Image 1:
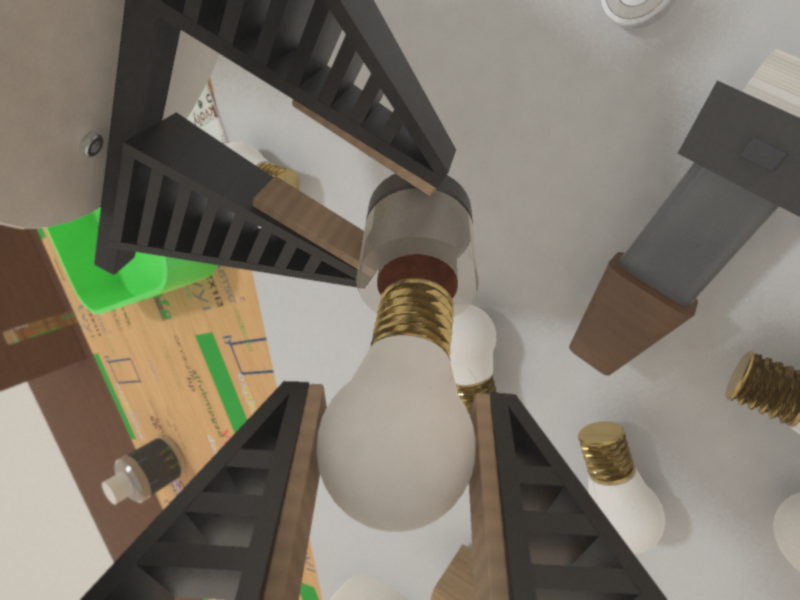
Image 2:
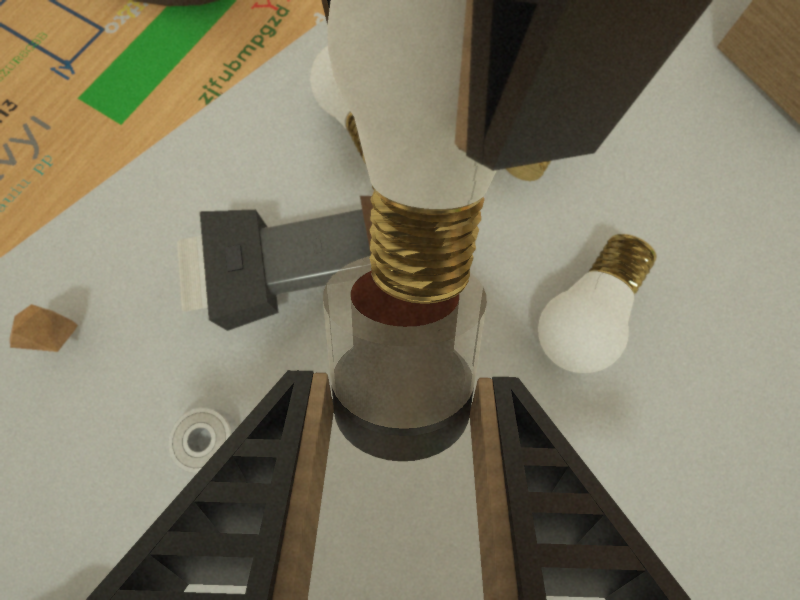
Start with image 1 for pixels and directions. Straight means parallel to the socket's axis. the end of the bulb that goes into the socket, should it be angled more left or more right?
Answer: left

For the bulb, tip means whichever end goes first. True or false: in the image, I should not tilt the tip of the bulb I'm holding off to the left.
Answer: False

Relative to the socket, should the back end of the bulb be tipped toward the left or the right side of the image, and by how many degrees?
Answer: Toward the right side, 4.8 degrees

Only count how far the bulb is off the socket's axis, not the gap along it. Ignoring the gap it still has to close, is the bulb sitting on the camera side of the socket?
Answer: No

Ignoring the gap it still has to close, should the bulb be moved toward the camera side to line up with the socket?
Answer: Yes

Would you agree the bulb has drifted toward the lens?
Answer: No
